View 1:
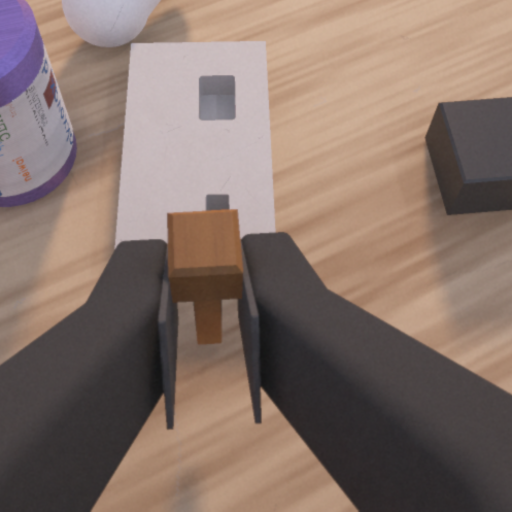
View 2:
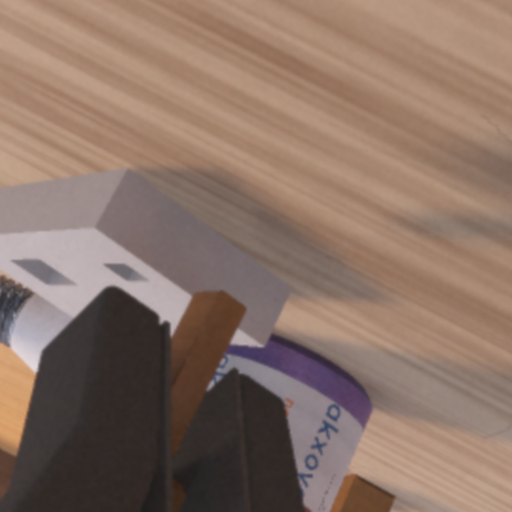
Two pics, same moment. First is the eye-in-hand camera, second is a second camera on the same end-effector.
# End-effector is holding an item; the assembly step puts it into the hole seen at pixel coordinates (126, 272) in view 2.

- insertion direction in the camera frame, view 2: [0.45, -0.81, 0.37]
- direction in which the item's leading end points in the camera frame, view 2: [0.46, -0.80, 0.39]
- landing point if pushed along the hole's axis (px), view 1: (209, 331)
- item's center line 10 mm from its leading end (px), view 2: (189, 361)
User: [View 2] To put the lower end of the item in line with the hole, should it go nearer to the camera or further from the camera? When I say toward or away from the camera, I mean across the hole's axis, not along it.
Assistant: further
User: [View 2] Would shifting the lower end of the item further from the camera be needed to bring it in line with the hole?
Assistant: yes
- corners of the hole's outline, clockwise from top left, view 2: (101, 264), (125, 263), (151, 281), (126, 281)
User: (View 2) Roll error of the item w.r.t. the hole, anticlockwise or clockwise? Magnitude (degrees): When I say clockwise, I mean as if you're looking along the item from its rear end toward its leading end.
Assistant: 3° anticlockwise
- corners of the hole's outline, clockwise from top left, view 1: (205, 194), (229, 193), (229, 226), (205, 226)
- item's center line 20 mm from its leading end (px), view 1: (206, 285)
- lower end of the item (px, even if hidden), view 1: (208, 325)
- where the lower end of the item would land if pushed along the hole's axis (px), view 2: (231, 279)
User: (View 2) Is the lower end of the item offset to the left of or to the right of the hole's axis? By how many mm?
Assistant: 14.5 mm right
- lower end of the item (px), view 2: (221, 298)
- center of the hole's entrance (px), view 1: (217, 210)
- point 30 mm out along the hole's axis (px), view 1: (213, 127)
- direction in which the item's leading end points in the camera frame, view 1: [0.00, 0.48, 0.88]
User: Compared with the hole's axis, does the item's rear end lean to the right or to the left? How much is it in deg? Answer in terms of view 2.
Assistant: 1° left
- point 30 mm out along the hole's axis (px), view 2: (34, 442)
